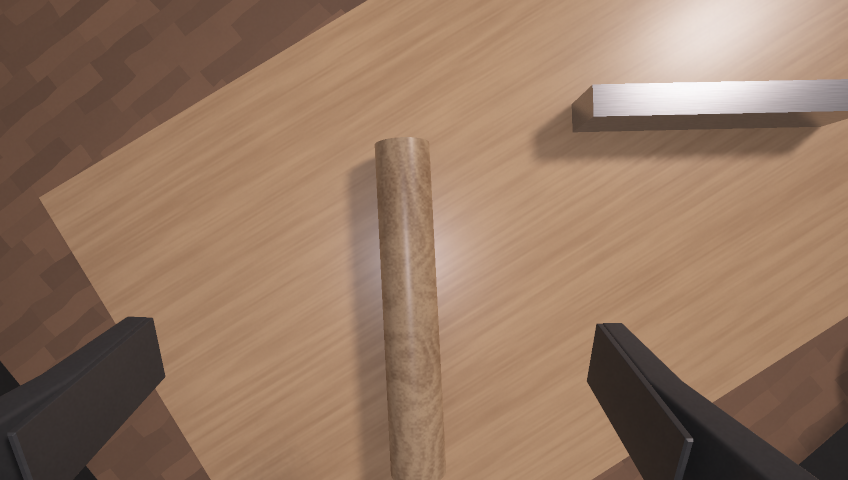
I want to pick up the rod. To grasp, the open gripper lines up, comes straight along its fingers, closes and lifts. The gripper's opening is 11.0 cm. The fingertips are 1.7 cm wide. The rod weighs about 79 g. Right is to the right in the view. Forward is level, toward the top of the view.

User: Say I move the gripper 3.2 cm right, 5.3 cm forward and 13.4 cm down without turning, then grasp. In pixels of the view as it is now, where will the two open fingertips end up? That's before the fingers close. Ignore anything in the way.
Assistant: [360, 199] and [551, 202]

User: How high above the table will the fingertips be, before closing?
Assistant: 0.9 cm

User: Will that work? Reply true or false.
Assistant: true
